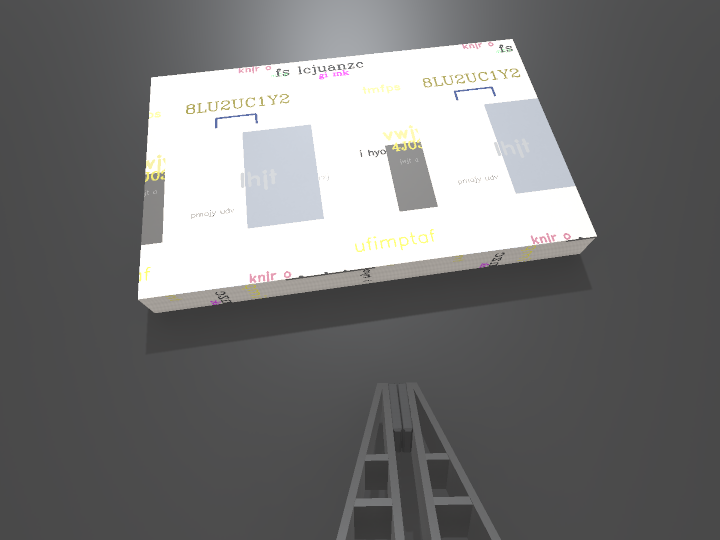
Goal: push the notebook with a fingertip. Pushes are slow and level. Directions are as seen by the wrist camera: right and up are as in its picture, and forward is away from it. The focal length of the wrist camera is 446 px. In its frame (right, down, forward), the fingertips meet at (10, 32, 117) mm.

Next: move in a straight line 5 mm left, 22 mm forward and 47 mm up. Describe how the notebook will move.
It slides along with almost no turn.

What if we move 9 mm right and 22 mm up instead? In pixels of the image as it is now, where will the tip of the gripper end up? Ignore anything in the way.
(430, 308)

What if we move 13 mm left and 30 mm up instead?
(346, 280)
